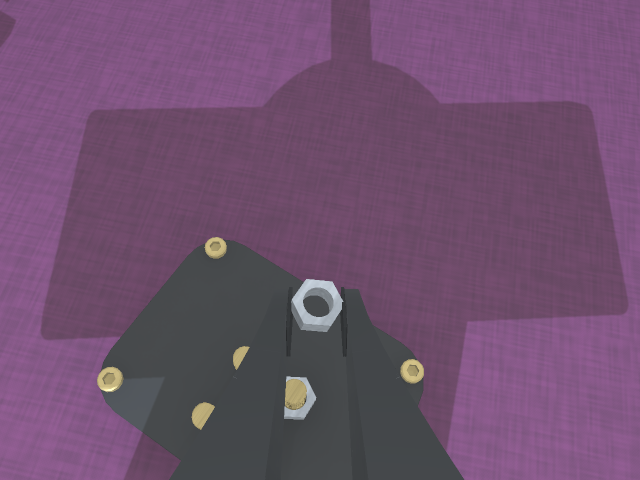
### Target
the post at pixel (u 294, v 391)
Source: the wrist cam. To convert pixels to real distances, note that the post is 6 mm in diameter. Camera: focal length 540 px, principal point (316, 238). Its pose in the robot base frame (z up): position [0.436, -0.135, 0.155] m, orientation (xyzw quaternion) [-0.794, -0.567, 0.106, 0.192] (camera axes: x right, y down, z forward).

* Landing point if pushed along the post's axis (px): (311, 333)
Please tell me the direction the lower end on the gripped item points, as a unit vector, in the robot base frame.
[-0.04, -0.10, -0.99]
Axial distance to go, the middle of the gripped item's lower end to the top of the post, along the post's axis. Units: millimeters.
Unclear when looking along the axis: roughly 11 to 26 mm. A look from the side would help.
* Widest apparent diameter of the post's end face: 25 px
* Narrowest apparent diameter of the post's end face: 24 px
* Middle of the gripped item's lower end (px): (314, 309)
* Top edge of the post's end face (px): (294, 378)
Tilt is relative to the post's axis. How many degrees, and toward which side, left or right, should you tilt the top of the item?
6.3 degrees, left
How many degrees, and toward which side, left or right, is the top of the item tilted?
6.3 degrees, right
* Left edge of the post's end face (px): (282, 391)
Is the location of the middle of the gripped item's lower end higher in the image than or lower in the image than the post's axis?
Higher
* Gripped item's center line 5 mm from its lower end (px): (318, 302)
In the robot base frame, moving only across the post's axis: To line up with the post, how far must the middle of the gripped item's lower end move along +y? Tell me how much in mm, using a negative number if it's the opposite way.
-8.3
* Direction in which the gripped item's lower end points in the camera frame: [-0.16, 0.42, 0.90]
